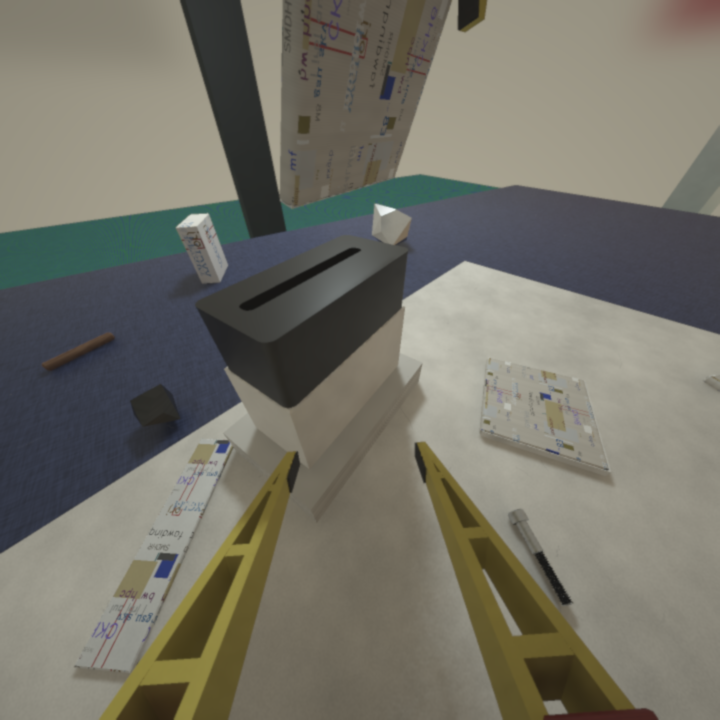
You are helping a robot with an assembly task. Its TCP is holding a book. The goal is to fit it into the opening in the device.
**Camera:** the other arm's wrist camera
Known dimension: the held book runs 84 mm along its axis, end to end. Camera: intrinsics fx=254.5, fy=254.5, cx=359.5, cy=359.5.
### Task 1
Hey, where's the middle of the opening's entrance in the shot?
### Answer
(310,273)

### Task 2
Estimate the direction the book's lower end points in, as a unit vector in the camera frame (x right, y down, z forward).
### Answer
[-0.26, 0.57, 0.78]

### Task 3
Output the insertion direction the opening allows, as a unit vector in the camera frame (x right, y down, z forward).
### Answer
[0.02, 0.73, 0.69]

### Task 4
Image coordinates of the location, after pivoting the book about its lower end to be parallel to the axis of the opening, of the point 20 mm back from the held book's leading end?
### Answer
(345,125)

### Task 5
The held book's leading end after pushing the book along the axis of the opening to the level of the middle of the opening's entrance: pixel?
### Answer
(351,260)

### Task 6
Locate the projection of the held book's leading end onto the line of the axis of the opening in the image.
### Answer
(298,195)

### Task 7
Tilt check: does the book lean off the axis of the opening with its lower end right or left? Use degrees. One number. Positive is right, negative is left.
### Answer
-15

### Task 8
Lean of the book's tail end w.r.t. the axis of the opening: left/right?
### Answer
right

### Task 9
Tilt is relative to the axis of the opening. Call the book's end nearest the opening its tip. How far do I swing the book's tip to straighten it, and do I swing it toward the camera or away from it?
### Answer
12°, toward the camera

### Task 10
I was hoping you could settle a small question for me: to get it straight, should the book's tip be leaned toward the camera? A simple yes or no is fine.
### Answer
Yes

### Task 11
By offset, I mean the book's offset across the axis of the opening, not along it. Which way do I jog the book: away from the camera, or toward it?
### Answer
toward

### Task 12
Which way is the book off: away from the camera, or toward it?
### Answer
away

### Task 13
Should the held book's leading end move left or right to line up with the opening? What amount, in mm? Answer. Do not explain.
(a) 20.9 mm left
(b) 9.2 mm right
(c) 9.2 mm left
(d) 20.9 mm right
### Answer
a

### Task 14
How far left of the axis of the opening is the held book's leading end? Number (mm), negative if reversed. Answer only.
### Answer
-20.9

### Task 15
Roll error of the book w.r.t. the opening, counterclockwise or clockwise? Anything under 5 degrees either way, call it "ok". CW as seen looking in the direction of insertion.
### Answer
ok

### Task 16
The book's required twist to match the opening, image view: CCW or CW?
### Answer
CW

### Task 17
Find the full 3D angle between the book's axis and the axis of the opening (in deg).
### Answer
19
